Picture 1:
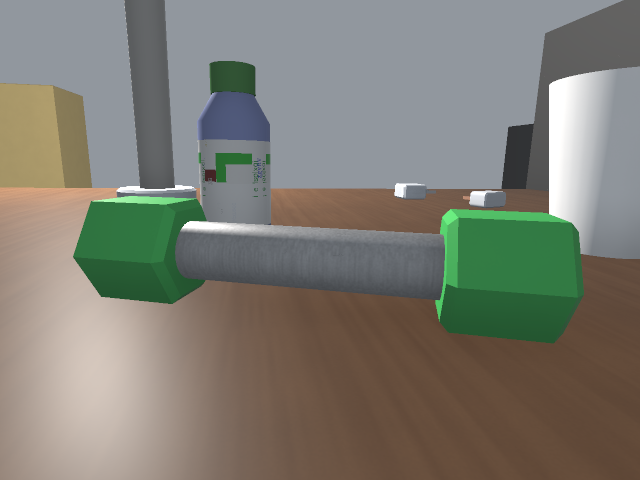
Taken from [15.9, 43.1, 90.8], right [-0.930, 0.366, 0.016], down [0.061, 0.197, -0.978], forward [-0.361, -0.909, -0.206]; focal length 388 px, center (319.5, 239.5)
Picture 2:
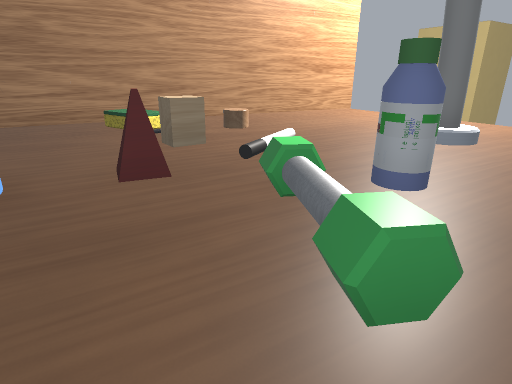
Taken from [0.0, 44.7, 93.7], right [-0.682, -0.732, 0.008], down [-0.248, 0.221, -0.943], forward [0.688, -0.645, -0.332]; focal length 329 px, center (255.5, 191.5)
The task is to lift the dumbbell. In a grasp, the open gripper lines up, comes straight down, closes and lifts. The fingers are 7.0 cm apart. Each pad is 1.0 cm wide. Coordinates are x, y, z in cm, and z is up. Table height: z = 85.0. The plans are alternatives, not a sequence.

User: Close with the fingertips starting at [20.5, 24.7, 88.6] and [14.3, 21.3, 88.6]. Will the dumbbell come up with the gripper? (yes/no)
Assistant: no

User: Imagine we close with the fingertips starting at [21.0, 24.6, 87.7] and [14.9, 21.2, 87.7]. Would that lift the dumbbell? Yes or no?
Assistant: No
